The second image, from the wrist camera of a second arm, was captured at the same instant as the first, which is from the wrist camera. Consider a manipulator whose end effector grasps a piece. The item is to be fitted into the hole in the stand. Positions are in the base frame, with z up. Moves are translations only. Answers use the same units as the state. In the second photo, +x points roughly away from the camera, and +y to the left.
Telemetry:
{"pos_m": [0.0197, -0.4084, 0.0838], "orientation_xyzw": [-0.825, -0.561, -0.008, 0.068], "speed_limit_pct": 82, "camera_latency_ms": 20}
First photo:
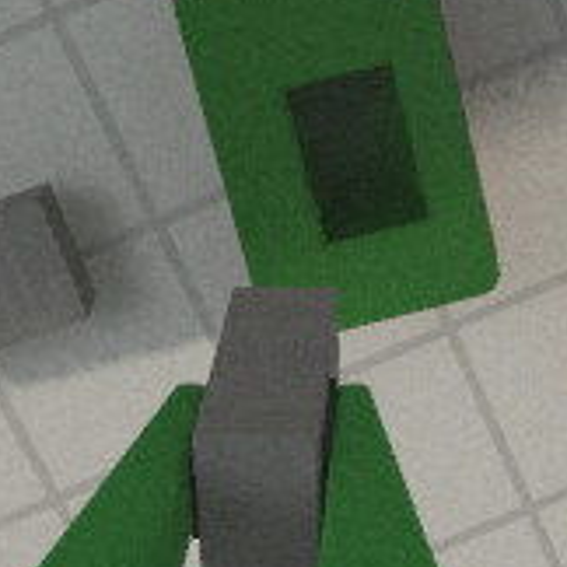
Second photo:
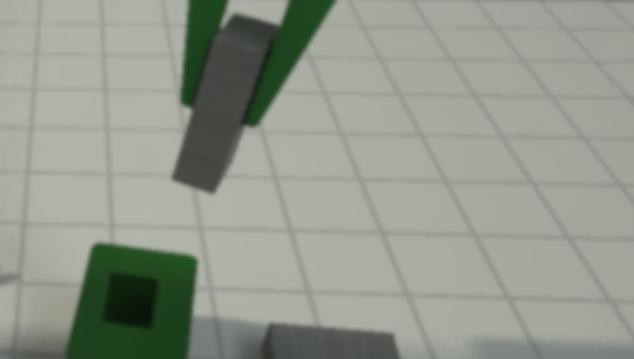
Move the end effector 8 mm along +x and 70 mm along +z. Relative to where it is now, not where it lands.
[0.0080, 0.0000, 0.0700]
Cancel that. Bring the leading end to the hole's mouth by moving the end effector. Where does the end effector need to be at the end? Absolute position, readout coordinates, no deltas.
[0.0087, -0.3932, 0.0476]
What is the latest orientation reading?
[-0.825, -0.561, -0.008, 0.068]
